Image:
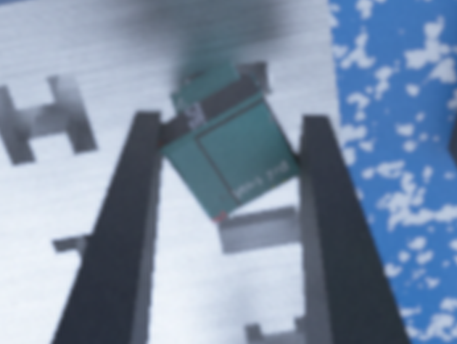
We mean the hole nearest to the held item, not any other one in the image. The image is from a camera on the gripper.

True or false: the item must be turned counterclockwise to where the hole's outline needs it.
False
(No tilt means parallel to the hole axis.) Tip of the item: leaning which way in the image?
Left
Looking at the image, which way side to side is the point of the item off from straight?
Left
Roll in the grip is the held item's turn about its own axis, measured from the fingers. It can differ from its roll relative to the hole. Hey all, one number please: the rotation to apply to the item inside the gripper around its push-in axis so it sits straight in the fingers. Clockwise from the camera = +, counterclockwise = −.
28.6°
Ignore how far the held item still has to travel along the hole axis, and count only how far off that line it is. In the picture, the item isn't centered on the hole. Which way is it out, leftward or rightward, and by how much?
Leftward, 5.2 mm
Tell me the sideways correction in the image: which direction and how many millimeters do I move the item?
Right, 5.2 mm
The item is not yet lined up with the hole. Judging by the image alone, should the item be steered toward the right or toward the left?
Toward the right
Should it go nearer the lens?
No
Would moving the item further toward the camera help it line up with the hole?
No
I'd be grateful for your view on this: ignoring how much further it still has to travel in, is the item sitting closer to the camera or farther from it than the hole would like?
closer
